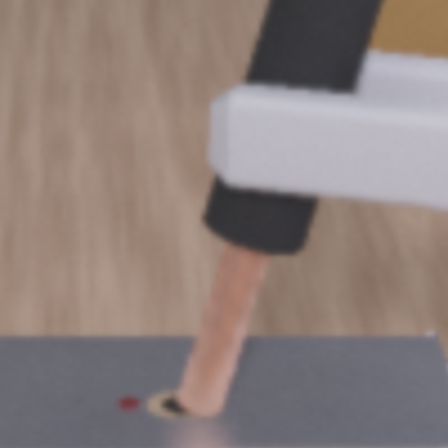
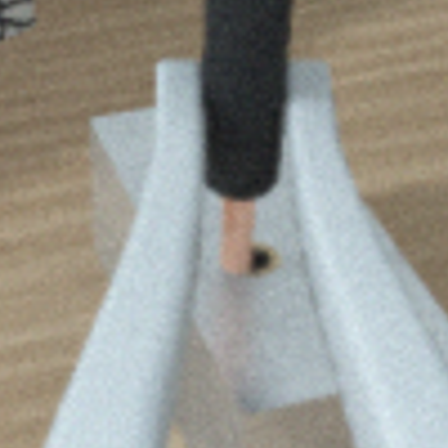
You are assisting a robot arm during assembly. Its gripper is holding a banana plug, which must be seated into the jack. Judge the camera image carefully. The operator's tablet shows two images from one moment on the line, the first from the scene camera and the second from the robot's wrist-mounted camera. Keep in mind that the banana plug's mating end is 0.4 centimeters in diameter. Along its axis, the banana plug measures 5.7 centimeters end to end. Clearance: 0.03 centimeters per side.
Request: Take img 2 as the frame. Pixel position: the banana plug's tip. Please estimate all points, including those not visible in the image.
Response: [236, 263]

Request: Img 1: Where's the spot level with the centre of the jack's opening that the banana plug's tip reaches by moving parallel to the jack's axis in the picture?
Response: [197, 416]

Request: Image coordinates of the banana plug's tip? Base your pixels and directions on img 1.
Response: [197, 409]

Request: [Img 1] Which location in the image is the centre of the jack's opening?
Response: [185, 405]

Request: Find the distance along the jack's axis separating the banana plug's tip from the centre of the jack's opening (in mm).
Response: 1

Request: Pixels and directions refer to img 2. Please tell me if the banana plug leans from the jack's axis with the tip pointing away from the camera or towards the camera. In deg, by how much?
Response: 15° away

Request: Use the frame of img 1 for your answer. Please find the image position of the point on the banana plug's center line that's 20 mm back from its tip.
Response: [259, 211]

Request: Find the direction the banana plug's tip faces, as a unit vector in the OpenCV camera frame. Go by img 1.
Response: [-0.33, 0.89, 0.33]

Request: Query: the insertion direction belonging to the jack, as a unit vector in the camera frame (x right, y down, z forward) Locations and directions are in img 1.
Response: [-0.07, 0.95, 0.32]

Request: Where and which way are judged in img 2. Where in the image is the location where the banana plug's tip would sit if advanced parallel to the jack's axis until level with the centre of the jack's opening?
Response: [235, 268]

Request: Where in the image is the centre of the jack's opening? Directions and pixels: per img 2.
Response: [253, 259]

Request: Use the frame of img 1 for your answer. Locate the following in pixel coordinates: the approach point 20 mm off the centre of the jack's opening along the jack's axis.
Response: [190, 195]

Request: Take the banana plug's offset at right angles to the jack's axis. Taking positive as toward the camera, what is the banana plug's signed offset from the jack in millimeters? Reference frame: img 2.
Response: +2 mm

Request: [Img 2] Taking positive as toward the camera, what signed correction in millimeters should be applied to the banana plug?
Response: -2 mm
